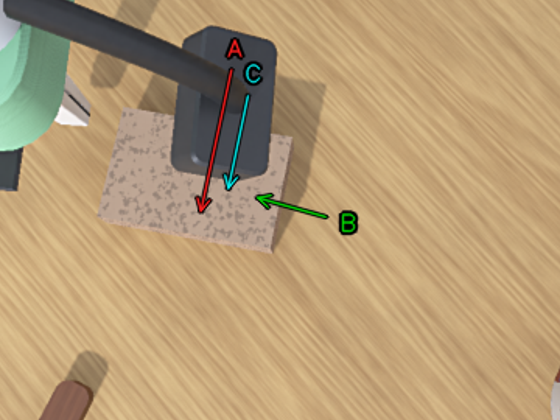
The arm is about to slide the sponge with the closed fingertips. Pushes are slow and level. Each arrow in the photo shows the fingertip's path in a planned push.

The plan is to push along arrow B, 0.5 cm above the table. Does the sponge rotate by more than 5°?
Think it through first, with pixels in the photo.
The push goes from [326, 216] to [257, 197].
In the photo, it goes mostly left.
The center of mass is at [198, 180].
The push's line passes through the center of mass.
Pushing left, through the center of mass, slides it with almost no turn.
Answer: No.
